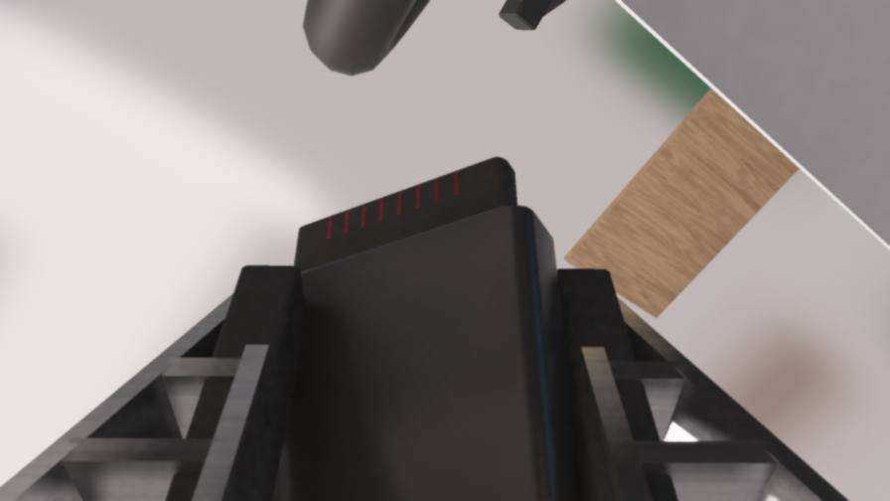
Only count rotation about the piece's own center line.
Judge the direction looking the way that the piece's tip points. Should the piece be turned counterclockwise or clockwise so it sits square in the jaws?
clockwise
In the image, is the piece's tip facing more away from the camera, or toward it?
away
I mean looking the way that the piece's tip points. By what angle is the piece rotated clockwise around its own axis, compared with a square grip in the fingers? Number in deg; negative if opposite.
-30
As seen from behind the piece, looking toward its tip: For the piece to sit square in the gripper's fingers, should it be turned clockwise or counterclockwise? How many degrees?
30° clockwise
